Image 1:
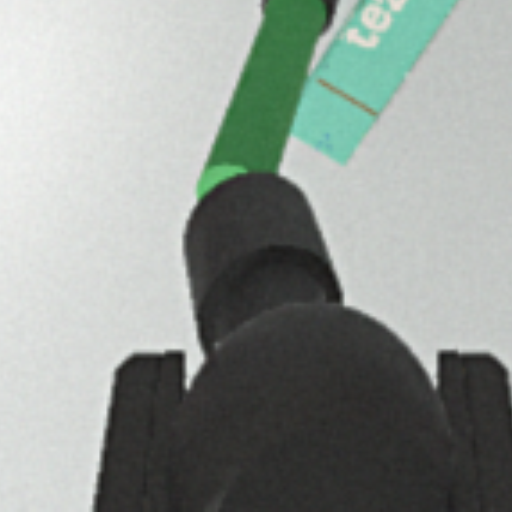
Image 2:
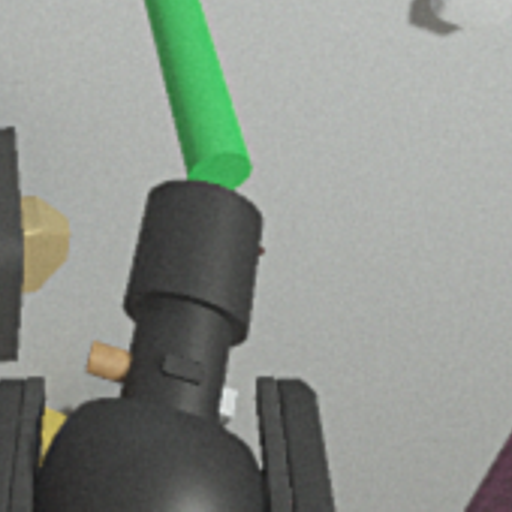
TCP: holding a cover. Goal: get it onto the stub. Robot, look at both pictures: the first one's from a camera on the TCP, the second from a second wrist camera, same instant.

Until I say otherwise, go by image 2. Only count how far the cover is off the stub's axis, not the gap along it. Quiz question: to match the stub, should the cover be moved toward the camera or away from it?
Away from it
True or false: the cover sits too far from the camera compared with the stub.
False
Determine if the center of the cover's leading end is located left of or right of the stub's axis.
left
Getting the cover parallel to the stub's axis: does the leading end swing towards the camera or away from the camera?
away
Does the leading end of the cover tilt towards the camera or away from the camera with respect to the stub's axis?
towards
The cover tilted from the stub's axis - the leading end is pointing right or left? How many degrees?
24° right
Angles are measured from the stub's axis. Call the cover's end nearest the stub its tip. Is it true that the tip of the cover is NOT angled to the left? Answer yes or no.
yes
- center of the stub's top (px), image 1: [231, 197]
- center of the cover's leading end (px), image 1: [249, 234]
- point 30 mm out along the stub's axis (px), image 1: [155, 416]
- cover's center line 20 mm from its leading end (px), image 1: [281, 354]
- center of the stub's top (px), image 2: [220, 174]
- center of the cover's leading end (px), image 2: [205, 208]
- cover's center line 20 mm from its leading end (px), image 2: [175, 370]
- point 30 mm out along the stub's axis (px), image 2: [284, 401]
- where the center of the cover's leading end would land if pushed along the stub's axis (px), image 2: [196, 176]
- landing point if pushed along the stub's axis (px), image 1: [259, 203]
